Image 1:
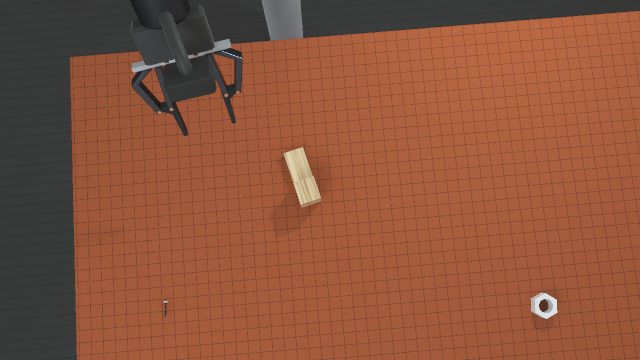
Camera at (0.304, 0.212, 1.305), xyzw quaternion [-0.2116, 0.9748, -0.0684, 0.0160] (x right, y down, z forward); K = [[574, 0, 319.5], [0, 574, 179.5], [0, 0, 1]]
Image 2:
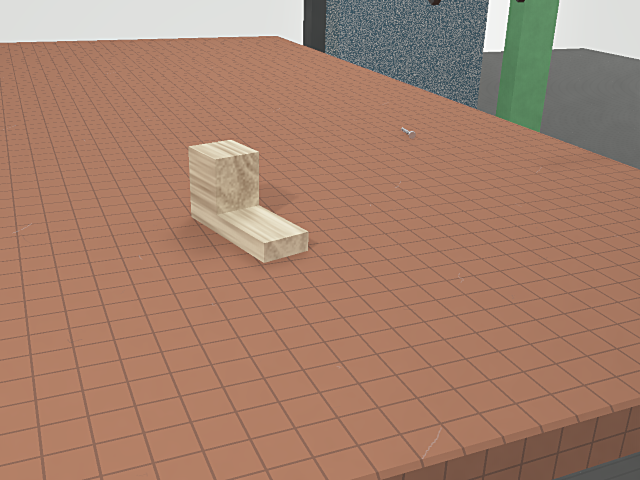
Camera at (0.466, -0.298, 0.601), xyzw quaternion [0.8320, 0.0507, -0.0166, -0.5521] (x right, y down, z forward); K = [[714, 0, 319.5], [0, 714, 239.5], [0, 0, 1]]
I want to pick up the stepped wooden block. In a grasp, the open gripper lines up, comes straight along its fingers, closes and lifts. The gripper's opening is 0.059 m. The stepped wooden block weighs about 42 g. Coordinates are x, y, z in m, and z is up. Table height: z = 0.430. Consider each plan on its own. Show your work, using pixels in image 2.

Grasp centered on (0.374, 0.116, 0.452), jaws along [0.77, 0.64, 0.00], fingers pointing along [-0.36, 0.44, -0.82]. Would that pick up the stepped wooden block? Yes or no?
Open fingertips: (189, 203) and (274, 188)
Their height above the table: 0.022 m
Way in: clear.
The fingers overlap it by 0.012 m from their tips.
Width at the pads: 0.031 m
Once gripped, the pads press on it head-on.
Weight: about 42 g
Center of mass: (234, 198)
The pads can hold that.
Answer: Yes

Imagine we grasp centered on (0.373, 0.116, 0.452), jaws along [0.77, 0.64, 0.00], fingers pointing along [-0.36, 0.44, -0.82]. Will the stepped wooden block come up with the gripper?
Open fingertips: (189, 202) and (274, 187)
Their height above the table: 0.022 m
Way in: clear.
The fingers overlap it by 0.014 m from their tips.
Width at the pads: 0.031 m
Once gripped, the pads press on it head-on.
Weight: about 42 g
Center of mass: (234, 198)
The pads can hold that.
Answer: Yes

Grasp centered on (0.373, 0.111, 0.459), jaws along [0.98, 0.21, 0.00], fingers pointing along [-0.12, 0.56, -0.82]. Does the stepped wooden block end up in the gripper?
Open fingertips: (181, 187) and (278, 186)
Their height above the table: 0.029 m
Way in: clear.
The fingers overlap it by 0.016 m from their tips.
They meet a corner or a slope.
That's too steep for friction to hold.
Answer: No.

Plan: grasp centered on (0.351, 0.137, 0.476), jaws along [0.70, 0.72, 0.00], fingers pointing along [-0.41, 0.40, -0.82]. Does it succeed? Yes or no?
Open fingertips: (163, 154) and (242, 140)
Their height above the table: 0.046 m
Way in: clear.
The fingers overlap it by 0.007 m from their tips.
Width at the pads: 0.030 m
Once gripped, the pads press on it head-on.
Weight: about 42 g
Center of mass: (234, 198)
The pads can hold that.
Answer: Yes

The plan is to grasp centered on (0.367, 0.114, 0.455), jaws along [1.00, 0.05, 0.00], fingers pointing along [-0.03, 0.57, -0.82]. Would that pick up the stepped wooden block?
Open fingertips: (175, 188) and (269, 192)
Their height above the table: 0.025 m
Way in: clear.
The fingers overlap it by 0.022 m from their tips.
They meet a corner or a slope.
That's too steep for friction to hold.
Answer: No

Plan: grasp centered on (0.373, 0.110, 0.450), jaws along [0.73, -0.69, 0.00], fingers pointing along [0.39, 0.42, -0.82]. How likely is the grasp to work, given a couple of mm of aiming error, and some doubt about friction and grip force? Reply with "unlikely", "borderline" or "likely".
Open fingertips: (204, 187) and (258, 213)
Their height above the table: 0.020 m
Way in: a finger hits the stepped wooden block at (193, 158).
Answer: unlikely

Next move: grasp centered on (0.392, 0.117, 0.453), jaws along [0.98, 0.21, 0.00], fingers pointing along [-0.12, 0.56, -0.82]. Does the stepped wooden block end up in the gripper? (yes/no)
Open fingertips: (215, 194) and (309, 193)
Their height above the table: 0.023 m
Way in: a finger hits the stepped wooden block at (213, 171).
Answer: no
